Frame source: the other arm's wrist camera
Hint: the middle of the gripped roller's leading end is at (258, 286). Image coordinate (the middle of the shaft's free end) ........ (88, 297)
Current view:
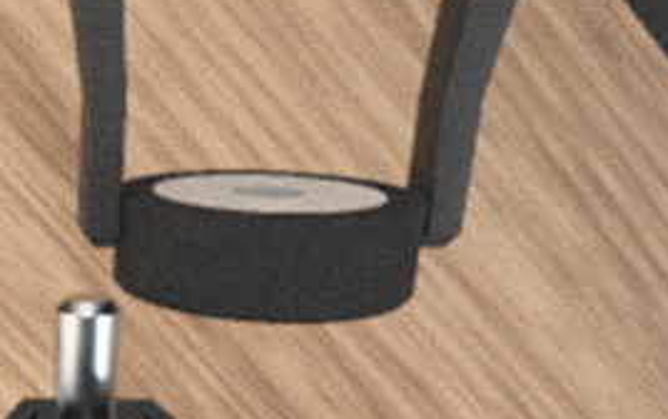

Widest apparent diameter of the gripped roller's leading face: 301 px
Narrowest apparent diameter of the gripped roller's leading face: 69 px
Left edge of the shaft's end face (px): (66, 296)
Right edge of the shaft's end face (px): (111, 298)
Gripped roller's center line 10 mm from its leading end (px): (266, 208)
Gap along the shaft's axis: 1 mm
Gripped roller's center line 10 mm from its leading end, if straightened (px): (266, 208)
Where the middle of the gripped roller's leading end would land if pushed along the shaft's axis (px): (257, 294)
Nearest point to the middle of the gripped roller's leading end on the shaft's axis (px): (89, 288)

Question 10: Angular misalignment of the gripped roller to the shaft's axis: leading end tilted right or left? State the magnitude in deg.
0°

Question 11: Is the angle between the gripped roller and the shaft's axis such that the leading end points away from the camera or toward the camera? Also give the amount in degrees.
0°

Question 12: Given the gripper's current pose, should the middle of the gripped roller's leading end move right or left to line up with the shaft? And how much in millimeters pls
Left, 22 mm

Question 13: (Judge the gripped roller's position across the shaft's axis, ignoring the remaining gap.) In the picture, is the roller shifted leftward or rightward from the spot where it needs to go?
It's shifted rightward.

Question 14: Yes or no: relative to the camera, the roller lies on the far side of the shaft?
Yes
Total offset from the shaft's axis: 22 mm
